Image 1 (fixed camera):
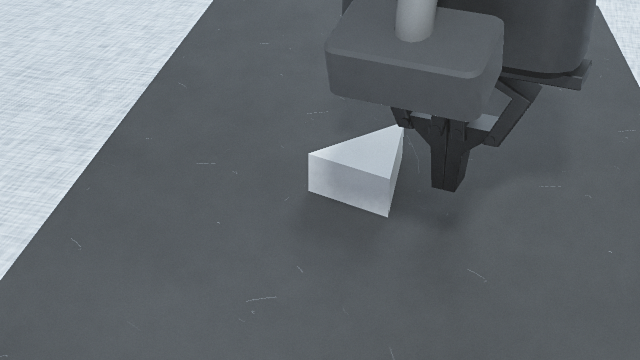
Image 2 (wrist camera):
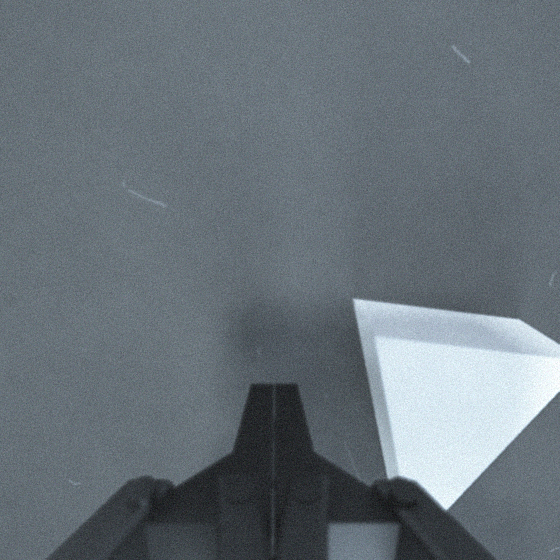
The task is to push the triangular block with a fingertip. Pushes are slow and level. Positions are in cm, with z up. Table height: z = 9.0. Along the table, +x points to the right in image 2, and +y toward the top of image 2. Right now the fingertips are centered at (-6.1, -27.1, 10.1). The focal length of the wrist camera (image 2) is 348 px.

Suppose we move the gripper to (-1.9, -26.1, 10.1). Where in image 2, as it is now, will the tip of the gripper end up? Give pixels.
(444, 375)

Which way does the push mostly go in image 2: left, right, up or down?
right

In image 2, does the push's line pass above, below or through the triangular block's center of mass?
Above it

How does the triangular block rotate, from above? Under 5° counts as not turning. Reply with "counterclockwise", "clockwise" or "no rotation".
clockwise
